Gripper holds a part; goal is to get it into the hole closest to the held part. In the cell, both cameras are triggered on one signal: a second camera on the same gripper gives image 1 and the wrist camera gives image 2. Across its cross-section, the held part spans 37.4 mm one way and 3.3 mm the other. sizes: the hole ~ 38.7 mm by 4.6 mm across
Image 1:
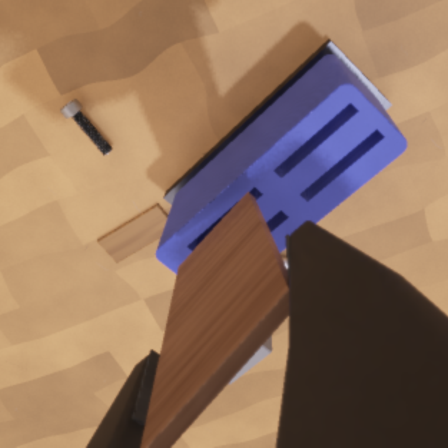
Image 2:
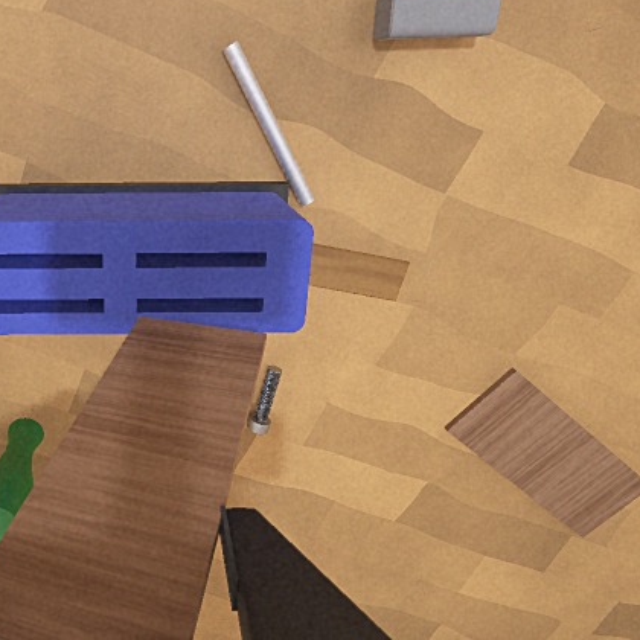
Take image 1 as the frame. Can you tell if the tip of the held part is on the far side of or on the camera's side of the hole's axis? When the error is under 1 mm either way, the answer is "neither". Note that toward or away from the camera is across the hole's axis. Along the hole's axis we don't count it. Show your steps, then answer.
Image 1: tip at [216, 231], hole at [224, 221]
Image 2: tip at [201, 329], hole at [199, 305]
Let g be the gap along the axis, d the offset away from image 1's camera, and s the offset to the right in image 1
s ≈ -2.2 mm
In image 1 it looks 4.1 mm out along the axis: 0.56 g + 0.83 d + 0.01 s = 4.1
In image 2 it looks 6.8 mm out along the axis: 0.38 g - 0.36 d - 0.85 s = 6.8
Solving: g = 10.8 mm, d = -2.3 mm
=> Camera's side
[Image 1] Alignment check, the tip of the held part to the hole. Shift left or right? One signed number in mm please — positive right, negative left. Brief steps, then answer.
Tip at [216, 231], hole at [224, 221]
Gap along the axis ≈ 10.7 mm
Pushed straight in, it lands at [219, 215]
Its miss has a component of 5.6 px left
Scale that way ≈ 2.55 px/mm
Offset = 5.6 / 2.55 = 2.2 mm
=> 2.2
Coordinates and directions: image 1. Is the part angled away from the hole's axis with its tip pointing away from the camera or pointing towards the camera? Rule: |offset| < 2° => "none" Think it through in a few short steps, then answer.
If it were straight, the part would be seen about 35° from end-on
It's seen about 15° from end-on
Its tail end leans 35 - 15 = 20° towards the camera, so its tip points away from the camera
=> Away
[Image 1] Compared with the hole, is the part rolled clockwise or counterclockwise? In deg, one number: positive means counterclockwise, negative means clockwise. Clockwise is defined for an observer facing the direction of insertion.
1
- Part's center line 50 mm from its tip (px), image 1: [218, 282]
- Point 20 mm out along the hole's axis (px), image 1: [219, 253]
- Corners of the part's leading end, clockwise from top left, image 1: [248, 191], [254, 197], [184, 272], [178, 266]
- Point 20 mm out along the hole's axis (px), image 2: [206, 332]
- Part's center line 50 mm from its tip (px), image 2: [147, 453]
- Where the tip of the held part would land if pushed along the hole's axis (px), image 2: [197, 314]
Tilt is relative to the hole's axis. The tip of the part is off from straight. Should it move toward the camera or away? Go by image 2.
away
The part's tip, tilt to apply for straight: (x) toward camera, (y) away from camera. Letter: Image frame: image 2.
y
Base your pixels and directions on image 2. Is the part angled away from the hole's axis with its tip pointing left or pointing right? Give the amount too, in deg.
Right, 20°
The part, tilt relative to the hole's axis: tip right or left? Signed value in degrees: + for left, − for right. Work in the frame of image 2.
-20
